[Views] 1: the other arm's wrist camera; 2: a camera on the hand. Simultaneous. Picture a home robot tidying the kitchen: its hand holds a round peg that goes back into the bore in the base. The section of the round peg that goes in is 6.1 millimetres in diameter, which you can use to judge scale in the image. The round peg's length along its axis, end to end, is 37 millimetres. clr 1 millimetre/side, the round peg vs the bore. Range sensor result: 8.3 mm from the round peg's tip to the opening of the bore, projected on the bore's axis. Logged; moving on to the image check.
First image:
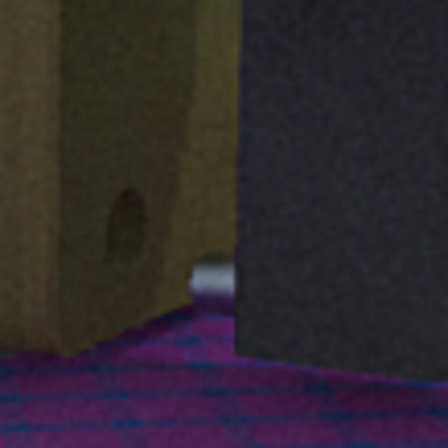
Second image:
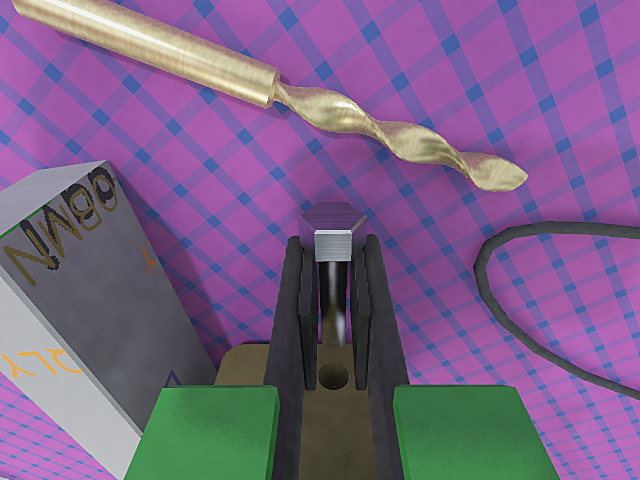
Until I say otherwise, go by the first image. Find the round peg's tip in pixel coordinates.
[201, 280]
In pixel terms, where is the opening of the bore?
[127, 228]
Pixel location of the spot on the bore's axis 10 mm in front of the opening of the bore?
[218, 239]
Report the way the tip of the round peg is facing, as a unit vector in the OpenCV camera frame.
[-0.93, -0.10, 0.35]
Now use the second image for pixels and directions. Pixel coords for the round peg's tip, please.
[333, 340]
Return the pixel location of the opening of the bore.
[333, 375]
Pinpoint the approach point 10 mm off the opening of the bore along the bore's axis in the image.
[332, 350]
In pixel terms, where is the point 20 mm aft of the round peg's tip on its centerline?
[333, 281]
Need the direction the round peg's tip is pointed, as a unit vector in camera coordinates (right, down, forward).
[0.02, 0.83, 0.56]
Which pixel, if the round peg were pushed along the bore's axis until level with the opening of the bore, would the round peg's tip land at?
[333, 361]
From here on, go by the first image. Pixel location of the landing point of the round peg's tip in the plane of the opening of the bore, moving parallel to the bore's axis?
[125, 271]
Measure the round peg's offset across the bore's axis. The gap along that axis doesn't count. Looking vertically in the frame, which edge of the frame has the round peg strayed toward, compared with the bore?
The bottom edge
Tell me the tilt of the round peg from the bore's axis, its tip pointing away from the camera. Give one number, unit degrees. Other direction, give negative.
+0.6
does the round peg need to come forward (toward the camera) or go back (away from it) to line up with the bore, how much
forward, 0.9 mm
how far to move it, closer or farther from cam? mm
closer, 0.9 mm
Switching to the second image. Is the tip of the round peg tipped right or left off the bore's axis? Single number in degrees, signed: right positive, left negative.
-0.7
